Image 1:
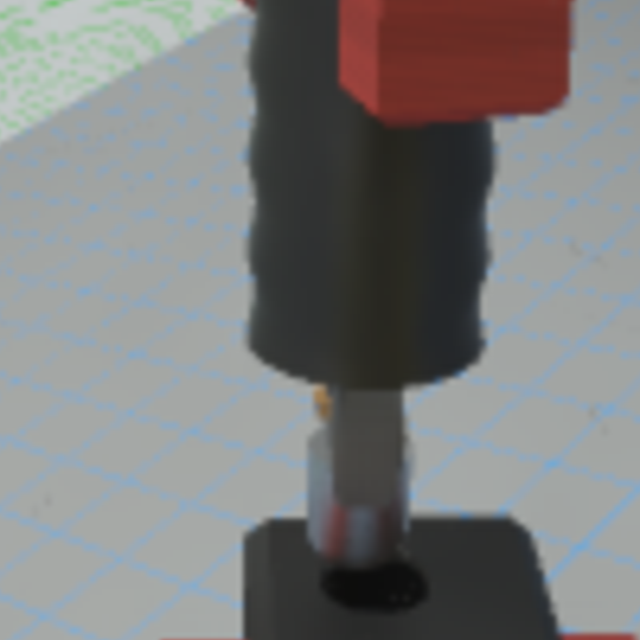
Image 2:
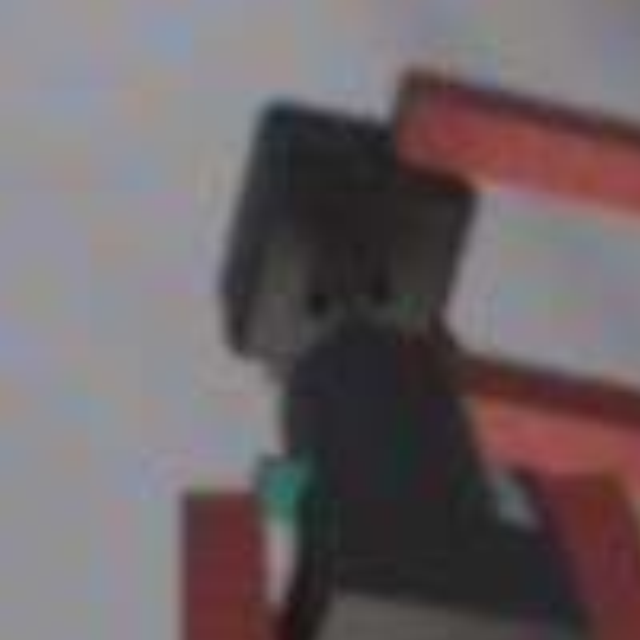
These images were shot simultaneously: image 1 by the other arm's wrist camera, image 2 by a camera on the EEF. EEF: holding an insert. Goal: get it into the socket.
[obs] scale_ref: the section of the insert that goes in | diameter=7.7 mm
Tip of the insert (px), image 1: (356, 546)
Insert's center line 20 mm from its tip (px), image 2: (374, 425)
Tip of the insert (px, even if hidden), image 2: (353, 327)
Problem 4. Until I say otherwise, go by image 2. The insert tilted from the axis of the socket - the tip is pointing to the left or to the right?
Right
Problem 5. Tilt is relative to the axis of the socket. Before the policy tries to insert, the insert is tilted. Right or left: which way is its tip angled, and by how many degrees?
Right, 2 degrees
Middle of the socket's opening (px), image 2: (348, 295)
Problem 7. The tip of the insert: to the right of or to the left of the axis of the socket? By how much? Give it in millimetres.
0 mm
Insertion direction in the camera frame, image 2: [-0.05, -0.37, 0.93]
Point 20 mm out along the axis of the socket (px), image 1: (389, 348)
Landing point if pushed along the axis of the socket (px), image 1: (354, 583)
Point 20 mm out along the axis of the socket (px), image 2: (378, 391)
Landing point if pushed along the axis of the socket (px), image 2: (348, 311)
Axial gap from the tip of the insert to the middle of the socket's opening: 3 mm
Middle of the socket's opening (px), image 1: (376, 580)
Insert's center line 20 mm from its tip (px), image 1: (366, 301)
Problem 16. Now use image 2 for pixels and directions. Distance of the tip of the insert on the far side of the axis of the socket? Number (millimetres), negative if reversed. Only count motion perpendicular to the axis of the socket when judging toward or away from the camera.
2
